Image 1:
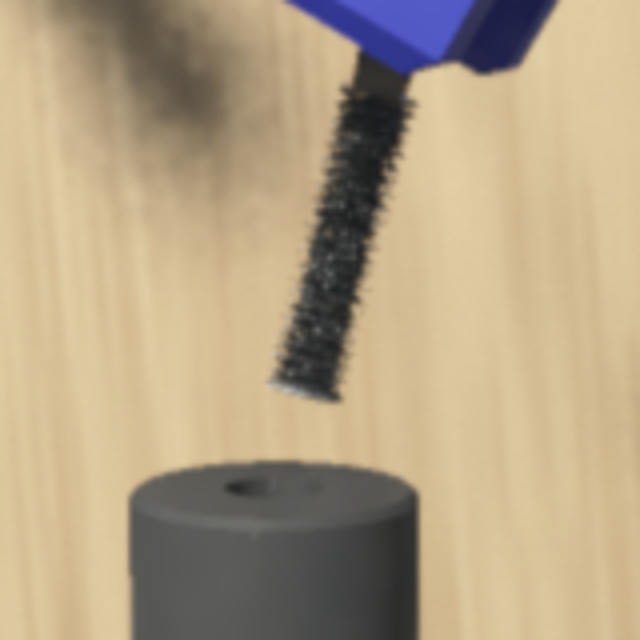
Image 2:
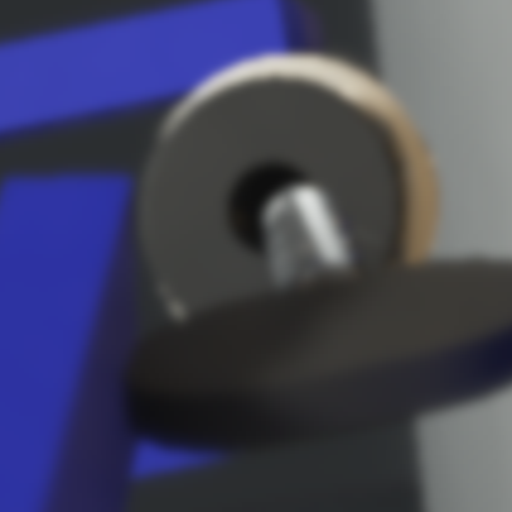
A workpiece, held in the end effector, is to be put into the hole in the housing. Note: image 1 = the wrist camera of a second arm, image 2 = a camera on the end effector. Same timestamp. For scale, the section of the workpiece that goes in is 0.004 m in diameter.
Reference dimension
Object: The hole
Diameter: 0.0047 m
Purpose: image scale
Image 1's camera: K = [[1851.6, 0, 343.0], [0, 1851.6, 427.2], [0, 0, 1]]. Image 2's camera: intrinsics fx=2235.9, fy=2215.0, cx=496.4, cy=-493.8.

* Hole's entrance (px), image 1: (274, 487)
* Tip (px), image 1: (302, 394)
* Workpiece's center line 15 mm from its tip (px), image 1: (382, 84)
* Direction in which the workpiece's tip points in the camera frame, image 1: [-0.25, 0.96, 0.08]
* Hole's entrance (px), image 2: (271, 208)
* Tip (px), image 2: (305, 226)
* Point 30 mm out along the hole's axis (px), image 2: (210, 214)
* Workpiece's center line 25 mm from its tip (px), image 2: (354, 384)
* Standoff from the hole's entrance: 4.1 mm
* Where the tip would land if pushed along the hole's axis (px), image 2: (310, 225)
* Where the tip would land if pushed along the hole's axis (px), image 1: (302, 479)
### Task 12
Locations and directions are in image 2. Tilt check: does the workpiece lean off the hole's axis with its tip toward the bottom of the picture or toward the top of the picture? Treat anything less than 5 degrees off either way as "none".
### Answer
Up
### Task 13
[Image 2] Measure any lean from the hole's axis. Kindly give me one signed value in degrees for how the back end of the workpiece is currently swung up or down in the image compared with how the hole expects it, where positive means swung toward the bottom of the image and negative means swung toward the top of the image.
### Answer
+13°
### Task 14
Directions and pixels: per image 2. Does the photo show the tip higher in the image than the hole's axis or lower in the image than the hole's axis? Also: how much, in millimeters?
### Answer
Lower, 0.9 mm
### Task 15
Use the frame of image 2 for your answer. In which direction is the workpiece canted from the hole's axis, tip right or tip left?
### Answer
Left
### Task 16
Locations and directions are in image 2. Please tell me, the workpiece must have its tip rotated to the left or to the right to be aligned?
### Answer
To the right.
